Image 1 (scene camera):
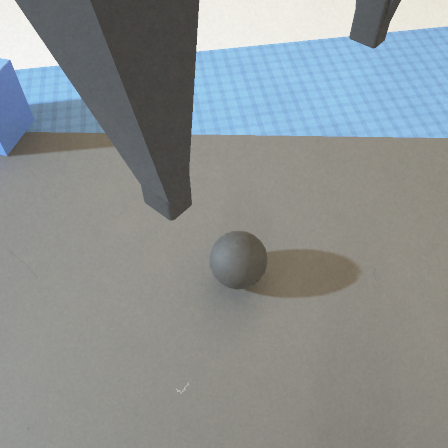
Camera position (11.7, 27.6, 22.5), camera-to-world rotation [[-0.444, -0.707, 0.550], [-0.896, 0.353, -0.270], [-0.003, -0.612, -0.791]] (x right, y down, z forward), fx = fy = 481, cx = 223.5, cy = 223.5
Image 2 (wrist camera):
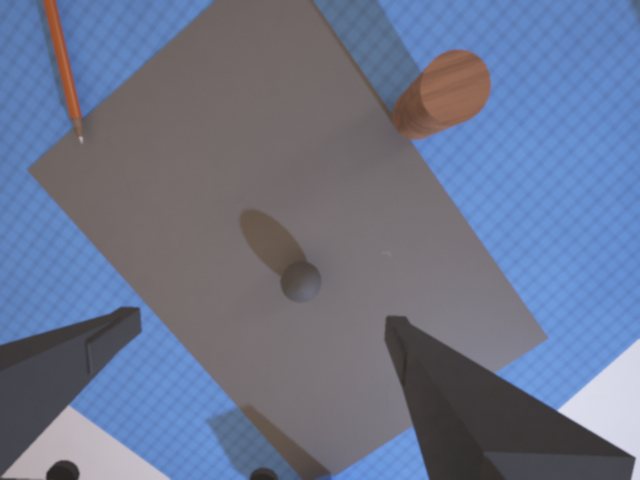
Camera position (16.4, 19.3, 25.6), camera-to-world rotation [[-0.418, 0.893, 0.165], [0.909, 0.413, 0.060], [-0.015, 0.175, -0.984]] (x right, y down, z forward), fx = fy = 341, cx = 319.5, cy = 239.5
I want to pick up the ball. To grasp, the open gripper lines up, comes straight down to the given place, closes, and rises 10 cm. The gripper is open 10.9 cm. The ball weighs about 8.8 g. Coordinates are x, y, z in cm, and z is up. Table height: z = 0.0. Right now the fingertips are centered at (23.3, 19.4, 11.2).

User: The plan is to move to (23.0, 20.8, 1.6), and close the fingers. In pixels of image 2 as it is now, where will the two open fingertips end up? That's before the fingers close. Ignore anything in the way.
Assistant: (230, 269) and (380, 274)

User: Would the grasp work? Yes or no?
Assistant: Yes

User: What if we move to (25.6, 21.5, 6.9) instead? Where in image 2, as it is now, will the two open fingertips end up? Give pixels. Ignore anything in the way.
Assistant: (200, 336) and (385, 342)

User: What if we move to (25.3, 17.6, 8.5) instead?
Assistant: (123, 317) and (327, 324)

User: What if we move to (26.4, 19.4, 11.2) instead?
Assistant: (119, 376) and (354, 384)

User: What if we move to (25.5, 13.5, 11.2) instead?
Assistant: (2, 309) and (244, 317)

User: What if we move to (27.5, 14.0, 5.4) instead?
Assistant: (87, 304) and (260, 310)

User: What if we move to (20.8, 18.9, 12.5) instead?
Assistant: (132, 274) and (406, 283)

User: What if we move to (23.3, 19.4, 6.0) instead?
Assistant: (187, 284) and (369, 291)

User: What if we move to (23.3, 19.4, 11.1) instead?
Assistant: (143, 318) and (384, 326)
